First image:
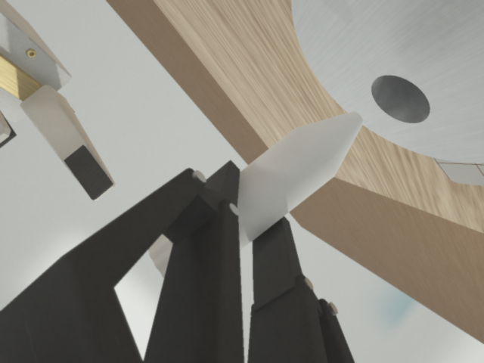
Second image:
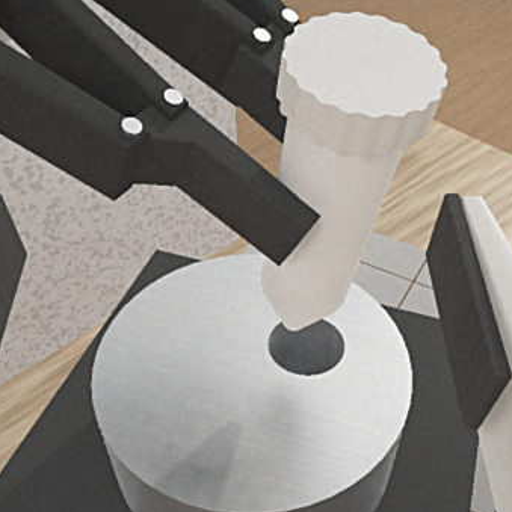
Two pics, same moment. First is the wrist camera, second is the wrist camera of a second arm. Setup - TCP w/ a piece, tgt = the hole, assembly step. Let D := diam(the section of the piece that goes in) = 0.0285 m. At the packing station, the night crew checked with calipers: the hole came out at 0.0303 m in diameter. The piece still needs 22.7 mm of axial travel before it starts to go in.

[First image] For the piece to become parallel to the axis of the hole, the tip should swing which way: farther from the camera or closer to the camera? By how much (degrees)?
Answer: farther, 7°
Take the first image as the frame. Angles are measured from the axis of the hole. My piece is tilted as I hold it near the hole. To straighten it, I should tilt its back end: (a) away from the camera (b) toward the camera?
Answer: b
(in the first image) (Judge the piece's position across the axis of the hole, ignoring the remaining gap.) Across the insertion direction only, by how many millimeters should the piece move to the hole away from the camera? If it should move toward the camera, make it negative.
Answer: +5.3 mm
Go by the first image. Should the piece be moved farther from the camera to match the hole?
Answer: Yes
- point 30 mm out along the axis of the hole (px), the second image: (310,291)
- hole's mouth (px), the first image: (398,100)
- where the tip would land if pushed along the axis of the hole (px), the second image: (291,361)
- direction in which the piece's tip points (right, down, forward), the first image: [0.78, -0.62, -0.02]
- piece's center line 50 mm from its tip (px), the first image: (272,185)
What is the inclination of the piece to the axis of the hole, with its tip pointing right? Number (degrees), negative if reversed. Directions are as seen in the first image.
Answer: 10
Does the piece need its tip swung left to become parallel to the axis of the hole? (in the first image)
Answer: yes
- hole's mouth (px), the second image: (306,344)
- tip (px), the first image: (358,117)
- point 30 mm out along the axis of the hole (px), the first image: (359,144)
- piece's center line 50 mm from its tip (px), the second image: (317,234)
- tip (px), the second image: (293,322)
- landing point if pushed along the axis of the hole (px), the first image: (388,83)
